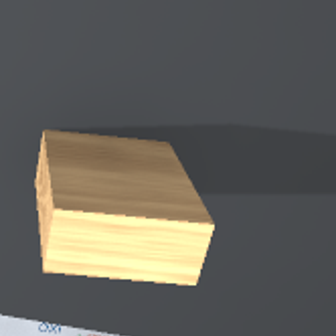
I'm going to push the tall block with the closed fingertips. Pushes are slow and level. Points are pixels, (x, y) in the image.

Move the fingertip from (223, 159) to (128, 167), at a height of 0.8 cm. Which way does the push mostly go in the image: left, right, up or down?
left

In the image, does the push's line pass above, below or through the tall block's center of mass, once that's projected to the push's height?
Through it

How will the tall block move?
It slides along with almost no turn.
